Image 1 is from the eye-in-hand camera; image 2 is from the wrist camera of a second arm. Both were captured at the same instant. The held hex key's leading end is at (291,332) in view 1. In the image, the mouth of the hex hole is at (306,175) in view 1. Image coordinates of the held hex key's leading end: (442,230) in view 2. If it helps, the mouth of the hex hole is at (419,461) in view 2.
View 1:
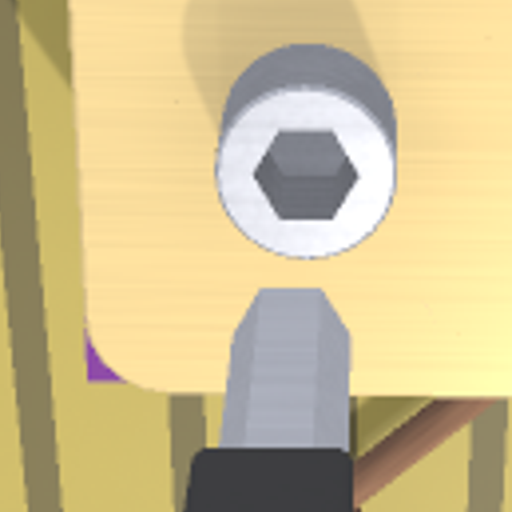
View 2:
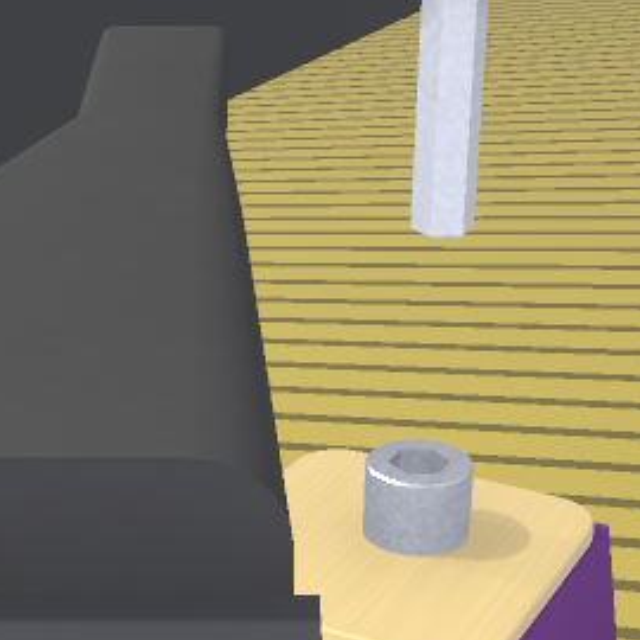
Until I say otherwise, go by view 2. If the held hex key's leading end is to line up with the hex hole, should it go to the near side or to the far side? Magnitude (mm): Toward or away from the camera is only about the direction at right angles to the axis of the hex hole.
0 mm
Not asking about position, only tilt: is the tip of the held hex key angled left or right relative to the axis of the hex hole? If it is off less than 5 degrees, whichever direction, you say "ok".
ok
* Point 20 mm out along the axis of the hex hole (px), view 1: (299,265)
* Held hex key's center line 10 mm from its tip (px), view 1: (287,390)
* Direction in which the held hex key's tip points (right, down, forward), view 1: [0.00, -0.51, 0.86]
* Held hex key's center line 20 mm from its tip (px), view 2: (450,89)
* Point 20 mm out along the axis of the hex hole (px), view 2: (426,336)
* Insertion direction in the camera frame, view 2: [-0.01, 0.90, 0.43]
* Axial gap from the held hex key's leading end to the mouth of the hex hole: 36 mm
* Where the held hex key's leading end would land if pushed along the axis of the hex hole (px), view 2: (429,463)
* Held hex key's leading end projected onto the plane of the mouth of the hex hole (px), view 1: (304,159)
